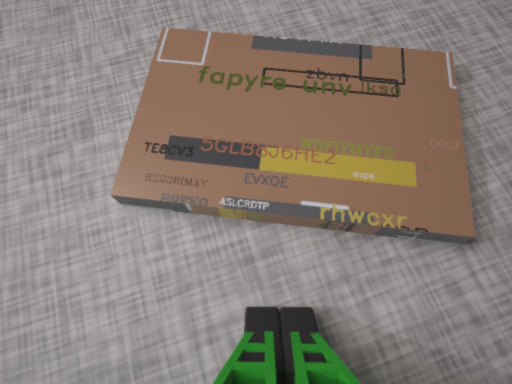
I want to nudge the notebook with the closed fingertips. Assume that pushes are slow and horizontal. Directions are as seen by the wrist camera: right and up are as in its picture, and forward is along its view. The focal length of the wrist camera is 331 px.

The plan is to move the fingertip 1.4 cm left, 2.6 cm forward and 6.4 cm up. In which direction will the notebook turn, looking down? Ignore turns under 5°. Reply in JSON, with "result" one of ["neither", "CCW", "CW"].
{"result": "CW"}
